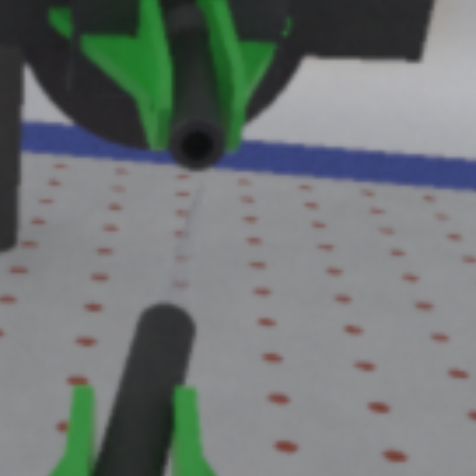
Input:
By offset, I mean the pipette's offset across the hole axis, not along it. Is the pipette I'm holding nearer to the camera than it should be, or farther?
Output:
It's nearer than it should be.
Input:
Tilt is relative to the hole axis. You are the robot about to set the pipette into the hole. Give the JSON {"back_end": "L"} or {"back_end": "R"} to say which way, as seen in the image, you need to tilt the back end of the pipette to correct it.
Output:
{"back_end": "R"}
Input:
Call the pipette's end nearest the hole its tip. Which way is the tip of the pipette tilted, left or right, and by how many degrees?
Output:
Right, 9 degrees
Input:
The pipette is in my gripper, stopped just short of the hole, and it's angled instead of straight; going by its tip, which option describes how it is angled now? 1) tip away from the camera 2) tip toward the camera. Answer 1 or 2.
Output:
1
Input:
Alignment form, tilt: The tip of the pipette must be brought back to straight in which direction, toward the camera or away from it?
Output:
The tip must be brought back 2° toward the camera.
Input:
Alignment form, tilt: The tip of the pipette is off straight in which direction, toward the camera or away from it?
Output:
The tip is off straight by 2° away from the camera.
